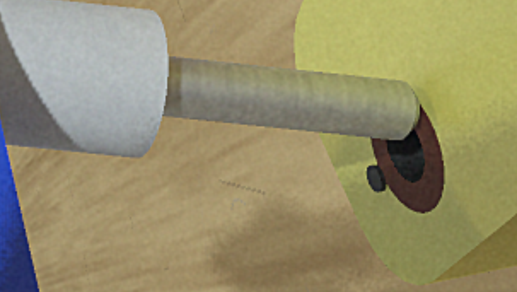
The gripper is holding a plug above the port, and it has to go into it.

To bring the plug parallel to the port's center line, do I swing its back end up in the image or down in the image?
Down
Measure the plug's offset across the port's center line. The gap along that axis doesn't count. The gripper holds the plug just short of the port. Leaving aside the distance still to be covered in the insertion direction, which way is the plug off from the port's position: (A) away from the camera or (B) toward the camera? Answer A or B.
B
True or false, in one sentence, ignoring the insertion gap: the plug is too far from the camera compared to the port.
False, it is not too far from the camera.
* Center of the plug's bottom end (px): (407, 111)
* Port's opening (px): (405, 148)
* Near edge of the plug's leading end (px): (419, 108)
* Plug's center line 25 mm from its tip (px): (37, 72)
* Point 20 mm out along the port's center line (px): (124, 203)
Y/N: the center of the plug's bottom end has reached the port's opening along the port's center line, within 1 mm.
Yes
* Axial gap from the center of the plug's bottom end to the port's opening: 0.9 mm
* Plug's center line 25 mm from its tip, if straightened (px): (42, 182)
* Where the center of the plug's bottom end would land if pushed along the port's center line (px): (421, 108)
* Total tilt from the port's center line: 17°
